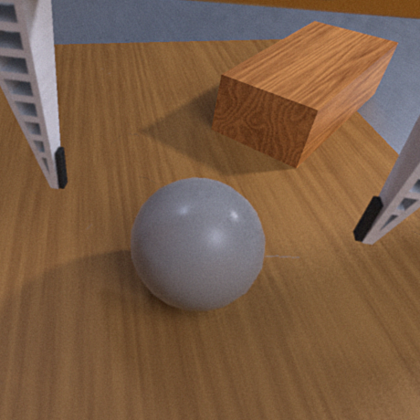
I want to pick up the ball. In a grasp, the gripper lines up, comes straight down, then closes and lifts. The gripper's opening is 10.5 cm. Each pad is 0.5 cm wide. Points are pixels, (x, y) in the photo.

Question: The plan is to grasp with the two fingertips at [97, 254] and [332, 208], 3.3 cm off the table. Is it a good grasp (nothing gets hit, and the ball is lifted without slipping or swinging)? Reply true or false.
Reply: true
